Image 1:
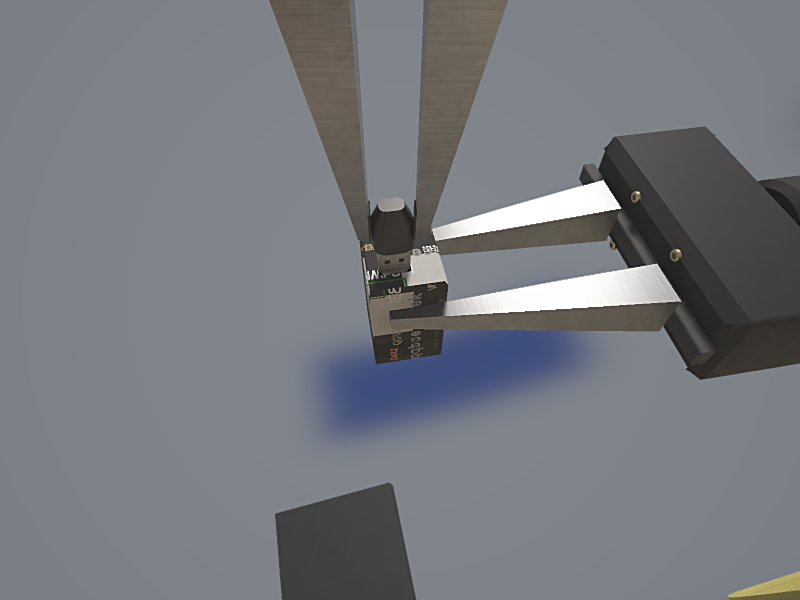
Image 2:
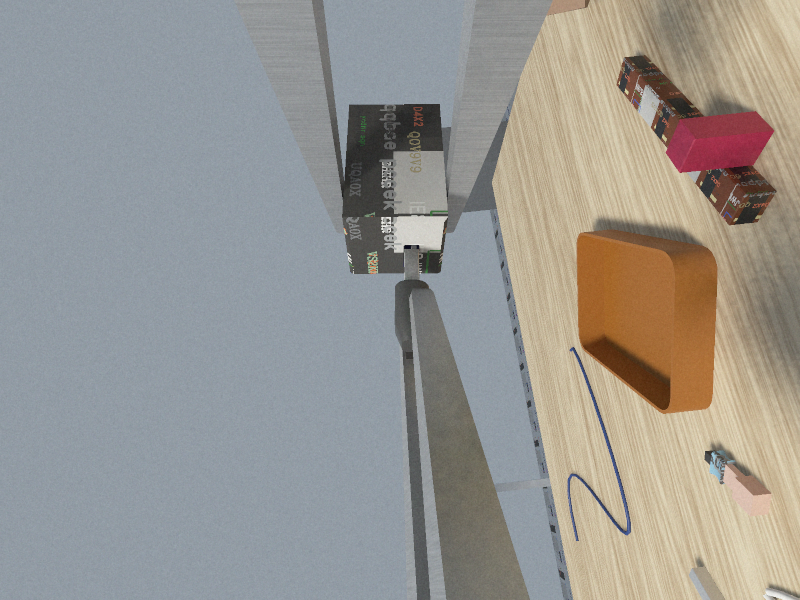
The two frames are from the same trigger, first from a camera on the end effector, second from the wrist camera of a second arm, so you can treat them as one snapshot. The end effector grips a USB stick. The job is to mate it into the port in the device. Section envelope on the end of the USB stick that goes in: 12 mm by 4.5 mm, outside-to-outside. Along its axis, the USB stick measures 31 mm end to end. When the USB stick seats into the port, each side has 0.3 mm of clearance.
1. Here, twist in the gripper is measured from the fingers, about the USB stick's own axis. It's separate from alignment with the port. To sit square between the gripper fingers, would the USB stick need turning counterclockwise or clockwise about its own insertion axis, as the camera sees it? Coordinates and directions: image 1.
Clockwise
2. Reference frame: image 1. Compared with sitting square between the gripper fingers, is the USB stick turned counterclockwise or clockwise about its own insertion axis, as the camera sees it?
Counterclockwise
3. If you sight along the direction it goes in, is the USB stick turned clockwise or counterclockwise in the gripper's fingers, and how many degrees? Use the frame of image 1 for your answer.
Counterclockwise, 9 degrees
